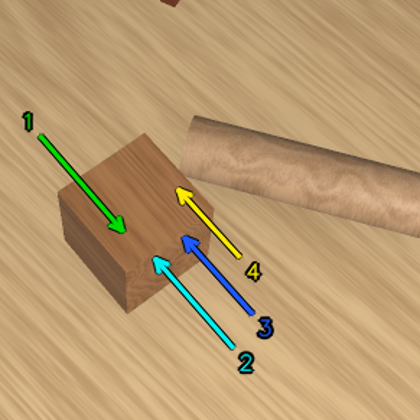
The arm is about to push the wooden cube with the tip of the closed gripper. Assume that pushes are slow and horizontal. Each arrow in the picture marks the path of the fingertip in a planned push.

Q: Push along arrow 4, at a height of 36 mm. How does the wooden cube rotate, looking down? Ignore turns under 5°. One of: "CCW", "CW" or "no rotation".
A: CCW
